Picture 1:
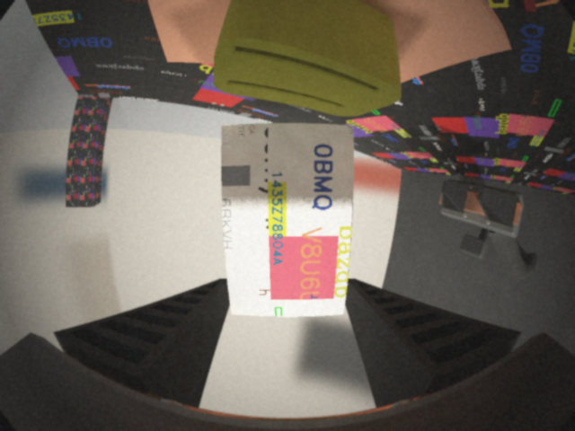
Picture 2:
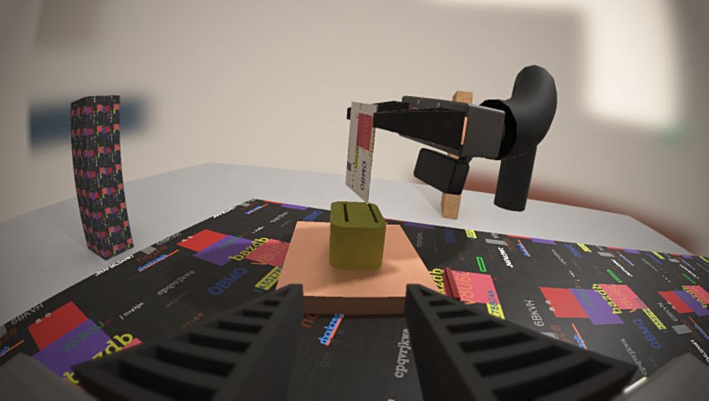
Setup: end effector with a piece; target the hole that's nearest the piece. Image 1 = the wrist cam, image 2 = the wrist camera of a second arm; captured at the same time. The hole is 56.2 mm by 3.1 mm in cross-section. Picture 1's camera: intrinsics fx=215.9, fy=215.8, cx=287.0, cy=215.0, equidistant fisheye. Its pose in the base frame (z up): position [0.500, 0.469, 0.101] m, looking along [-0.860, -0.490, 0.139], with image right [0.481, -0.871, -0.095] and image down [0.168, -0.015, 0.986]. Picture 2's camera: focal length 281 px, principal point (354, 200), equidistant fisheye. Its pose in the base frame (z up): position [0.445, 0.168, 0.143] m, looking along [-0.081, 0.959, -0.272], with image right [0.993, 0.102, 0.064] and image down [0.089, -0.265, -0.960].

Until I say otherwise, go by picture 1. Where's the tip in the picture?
(287, 123)

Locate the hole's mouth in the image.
(290, 92)

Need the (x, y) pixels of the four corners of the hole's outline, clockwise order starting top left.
(229, 80), (344, 105), (341, 107), (228, 83)

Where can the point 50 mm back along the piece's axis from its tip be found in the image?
(287, 245)

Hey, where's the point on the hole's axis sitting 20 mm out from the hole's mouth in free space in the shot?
(286, 133)

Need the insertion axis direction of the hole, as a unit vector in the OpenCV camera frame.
[0.09, -0.99, -0.14]

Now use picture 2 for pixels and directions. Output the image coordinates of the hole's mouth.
(345, 211)

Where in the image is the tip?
(355, 193)

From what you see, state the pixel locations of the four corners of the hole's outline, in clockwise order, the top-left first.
(343, 203), (346, 203), (349, 221), (345, 221)

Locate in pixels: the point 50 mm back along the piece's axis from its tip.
(360, 142)

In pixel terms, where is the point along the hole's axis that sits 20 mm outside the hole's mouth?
(347, 191)

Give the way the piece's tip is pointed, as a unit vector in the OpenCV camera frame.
[-0.08, 0.93, 0.36]

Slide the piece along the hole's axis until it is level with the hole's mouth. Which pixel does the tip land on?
(354, 210)

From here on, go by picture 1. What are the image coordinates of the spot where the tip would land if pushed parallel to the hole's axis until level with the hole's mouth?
(291, 84)

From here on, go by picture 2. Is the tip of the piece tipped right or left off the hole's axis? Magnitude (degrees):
Left, 1°

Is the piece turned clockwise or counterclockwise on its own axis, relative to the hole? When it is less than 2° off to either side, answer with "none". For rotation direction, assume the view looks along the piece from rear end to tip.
Counterclockwise

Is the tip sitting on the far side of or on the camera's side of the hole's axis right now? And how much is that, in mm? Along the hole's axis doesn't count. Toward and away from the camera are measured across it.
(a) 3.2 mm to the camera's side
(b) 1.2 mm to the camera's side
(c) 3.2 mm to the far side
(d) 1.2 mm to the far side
c

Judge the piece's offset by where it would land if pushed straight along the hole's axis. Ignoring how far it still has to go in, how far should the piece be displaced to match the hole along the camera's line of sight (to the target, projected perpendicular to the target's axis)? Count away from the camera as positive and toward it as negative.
-3.2 mm

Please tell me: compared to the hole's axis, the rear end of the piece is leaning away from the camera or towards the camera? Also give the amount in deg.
Towards, 6°

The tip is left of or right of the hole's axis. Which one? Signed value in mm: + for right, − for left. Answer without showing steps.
8.4

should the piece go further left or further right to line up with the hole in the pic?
further left
